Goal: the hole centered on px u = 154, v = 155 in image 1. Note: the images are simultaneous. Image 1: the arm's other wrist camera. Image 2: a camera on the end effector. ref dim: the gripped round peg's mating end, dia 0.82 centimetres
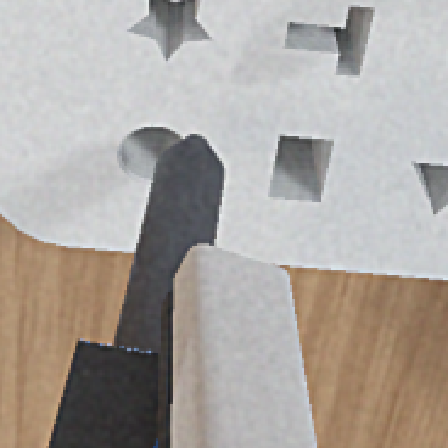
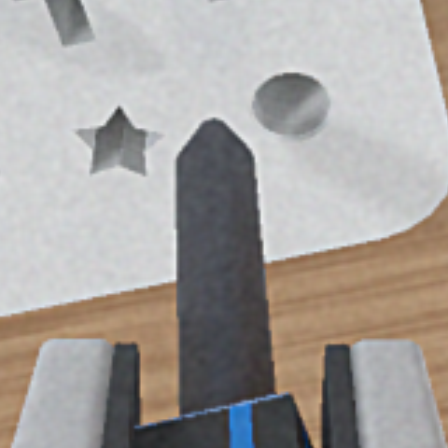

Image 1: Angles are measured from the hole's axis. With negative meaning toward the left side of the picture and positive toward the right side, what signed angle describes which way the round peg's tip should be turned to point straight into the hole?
-7°
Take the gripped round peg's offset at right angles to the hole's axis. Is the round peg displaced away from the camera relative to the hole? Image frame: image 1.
No
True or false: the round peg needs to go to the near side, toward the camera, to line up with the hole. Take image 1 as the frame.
False
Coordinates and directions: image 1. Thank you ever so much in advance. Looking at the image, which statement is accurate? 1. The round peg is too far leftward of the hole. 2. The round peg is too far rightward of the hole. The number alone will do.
2
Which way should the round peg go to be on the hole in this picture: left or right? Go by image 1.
left
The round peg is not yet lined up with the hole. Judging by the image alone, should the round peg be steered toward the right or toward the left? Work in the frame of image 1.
Toward the left
